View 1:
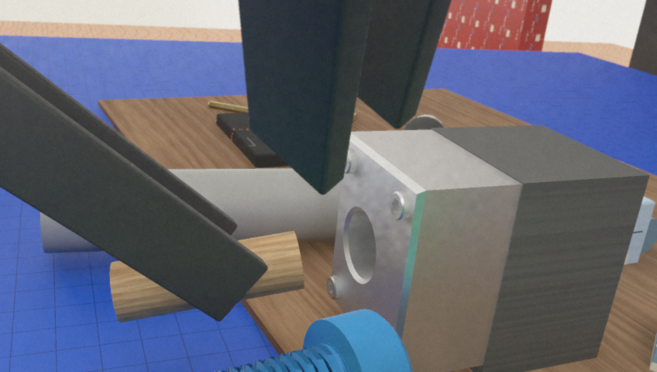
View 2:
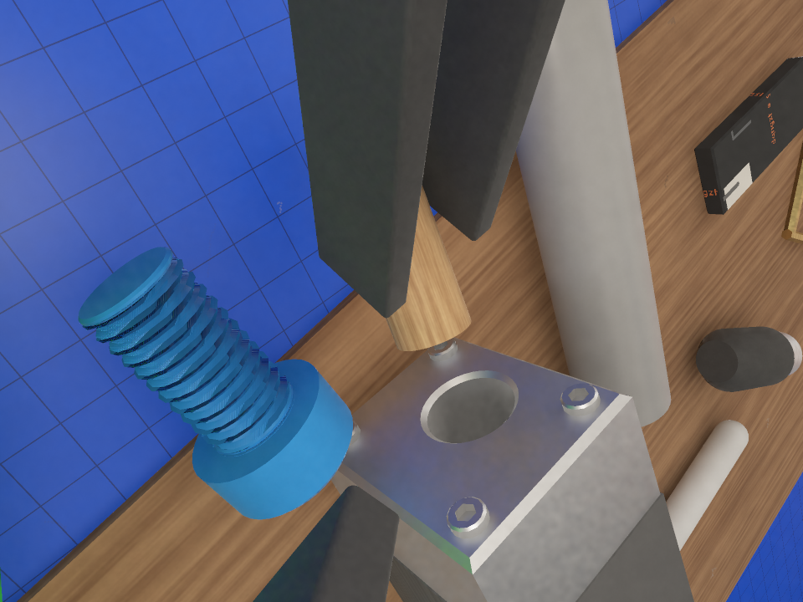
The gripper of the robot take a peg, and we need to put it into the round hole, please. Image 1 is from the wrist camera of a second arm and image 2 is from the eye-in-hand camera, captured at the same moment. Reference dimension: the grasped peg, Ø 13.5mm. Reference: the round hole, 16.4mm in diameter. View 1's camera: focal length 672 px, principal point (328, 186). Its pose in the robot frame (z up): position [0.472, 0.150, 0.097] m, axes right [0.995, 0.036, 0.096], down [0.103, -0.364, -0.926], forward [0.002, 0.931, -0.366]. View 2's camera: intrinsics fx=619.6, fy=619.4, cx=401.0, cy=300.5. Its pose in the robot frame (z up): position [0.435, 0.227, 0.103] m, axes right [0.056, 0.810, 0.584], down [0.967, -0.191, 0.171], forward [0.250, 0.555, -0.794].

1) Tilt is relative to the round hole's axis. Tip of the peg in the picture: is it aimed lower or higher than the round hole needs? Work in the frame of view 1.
higher
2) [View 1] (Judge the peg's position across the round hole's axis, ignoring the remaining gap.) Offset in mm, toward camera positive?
-2.7 mm
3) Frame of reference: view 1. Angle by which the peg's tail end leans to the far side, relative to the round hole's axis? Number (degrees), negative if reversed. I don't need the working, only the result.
14
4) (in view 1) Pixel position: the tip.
(298, 259)
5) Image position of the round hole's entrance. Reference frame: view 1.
(358, 245)
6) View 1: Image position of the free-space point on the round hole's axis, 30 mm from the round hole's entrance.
(234, 257)
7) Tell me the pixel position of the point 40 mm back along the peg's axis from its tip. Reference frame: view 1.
(121, 291)
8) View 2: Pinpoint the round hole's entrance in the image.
(468, 404)
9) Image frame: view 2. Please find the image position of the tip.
(433, 333)
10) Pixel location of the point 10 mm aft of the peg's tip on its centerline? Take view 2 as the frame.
(413, 279)
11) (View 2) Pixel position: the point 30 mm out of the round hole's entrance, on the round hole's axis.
(404, 263)
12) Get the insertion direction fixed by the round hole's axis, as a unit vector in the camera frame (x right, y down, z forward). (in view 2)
[0.38, 0.81, 0.45]
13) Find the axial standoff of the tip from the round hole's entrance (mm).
14.4 mm
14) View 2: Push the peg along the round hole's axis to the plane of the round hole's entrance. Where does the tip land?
(462, 395)
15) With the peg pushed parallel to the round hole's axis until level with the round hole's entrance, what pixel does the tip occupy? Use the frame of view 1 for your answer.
(355, 254)
